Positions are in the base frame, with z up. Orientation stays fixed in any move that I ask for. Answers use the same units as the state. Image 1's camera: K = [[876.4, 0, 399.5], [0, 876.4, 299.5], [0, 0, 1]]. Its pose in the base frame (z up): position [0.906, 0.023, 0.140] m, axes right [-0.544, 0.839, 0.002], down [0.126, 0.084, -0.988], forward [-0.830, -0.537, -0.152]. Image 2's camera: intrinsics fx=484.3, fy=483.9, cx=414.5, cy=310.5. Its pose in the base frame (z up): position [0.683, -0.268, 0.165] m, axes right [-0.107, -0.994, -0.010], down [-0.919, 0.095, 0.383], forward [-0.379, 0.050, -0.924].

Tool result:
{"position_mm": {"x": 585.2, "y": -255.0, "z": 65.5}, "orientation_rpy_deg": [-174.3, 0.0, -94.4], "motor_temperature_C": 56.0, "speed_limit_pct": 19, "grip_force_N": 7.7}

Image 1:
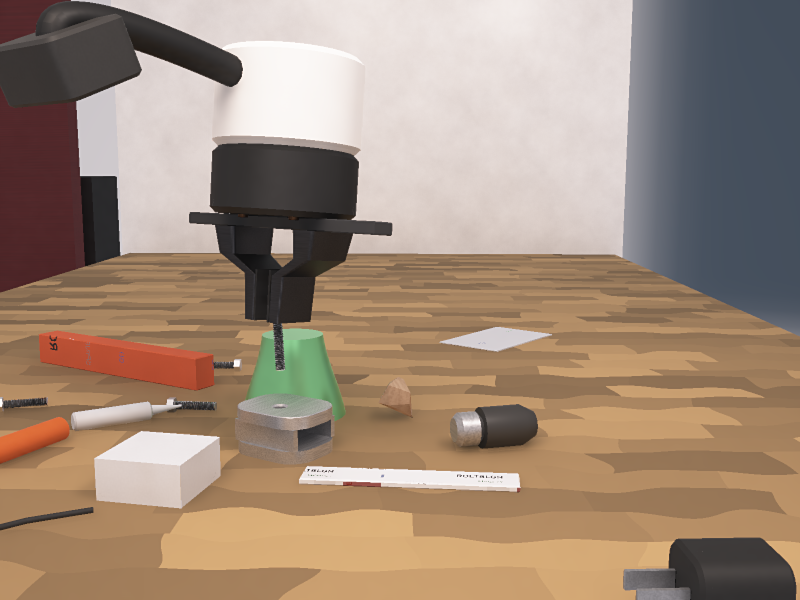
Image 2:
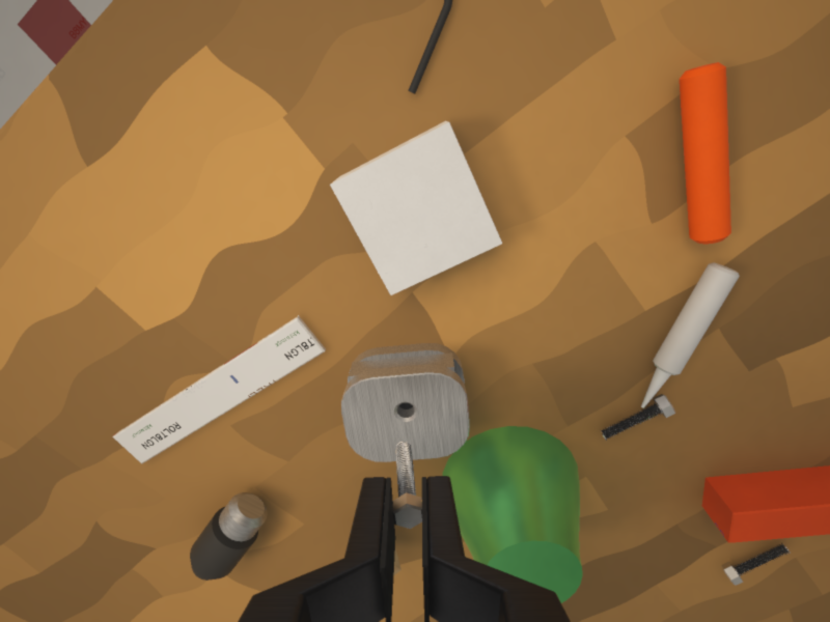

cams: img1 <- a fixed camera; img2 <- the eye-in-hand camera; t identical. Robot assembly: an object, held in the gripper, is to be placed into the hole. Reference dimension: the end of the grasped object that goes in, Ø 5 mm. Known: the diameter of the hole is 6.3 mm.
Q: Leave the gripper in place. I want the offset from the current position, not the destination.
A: {"x": 0.0, "y": 0.0, "z": 0.0}
